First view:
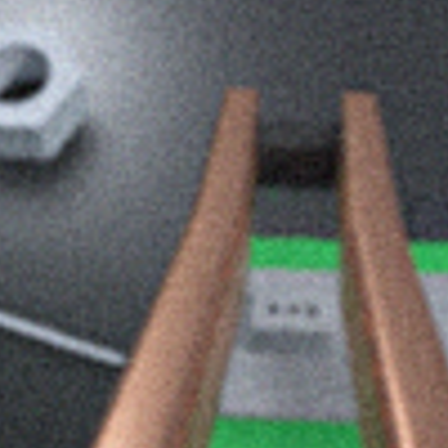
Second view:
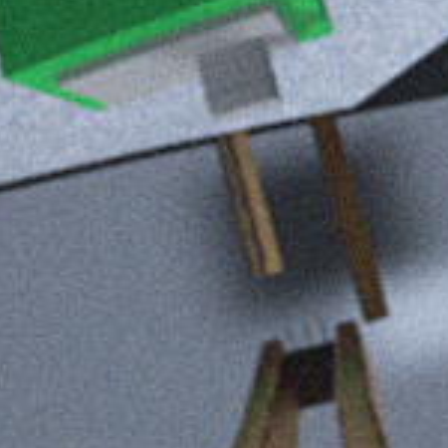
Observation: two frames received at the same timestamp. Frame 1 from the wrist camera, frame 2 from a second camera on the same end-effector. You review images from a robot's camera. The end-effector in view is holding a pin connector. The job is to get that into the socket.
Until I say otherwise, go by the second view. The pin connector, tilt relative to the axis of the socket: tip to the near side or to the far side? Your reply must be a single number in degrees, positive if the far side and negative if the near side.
0
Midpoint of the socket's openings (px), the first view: [292, 309]
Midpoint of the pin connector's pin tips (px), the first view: [296, 197]
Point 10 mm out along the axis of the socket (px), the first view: [293, 288]
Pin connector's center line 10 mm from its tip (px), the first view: [297, 164]
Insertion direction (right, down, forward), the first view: [-0.01, 0.64, 0.77]
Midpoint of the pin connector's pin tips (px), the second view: [302, 316]
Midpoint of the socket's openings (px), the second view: [247, 111]
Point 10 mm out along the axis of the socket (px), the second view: [259, 157]
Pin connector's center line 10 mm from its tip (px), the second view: [315, 362]
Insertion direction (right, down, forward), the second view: [-0.26, -0.96, 0.02]
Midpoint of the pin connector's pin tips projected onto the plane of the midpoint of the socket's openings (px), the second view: [247, 111]
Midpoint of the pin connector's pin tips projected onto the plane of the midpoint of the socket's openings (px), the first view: [292, 309]
